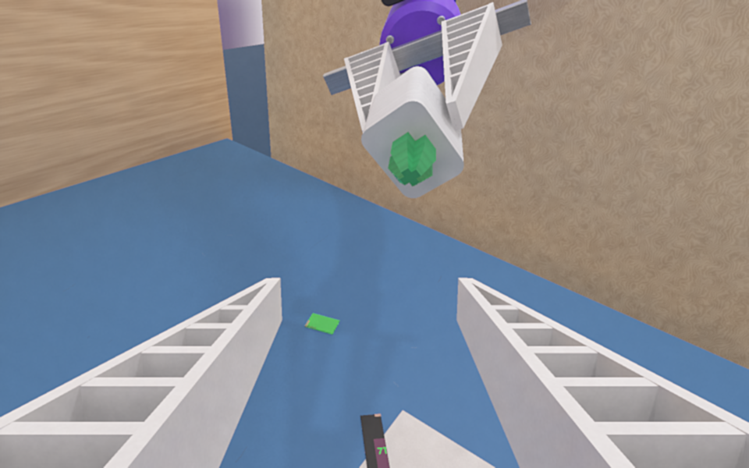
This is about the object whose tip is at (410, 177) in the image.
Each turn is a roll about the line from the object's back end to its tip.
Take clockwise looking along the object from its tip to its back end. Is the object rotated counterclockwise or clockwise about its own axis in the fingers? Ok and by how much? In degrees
Counterclockwise, 17°
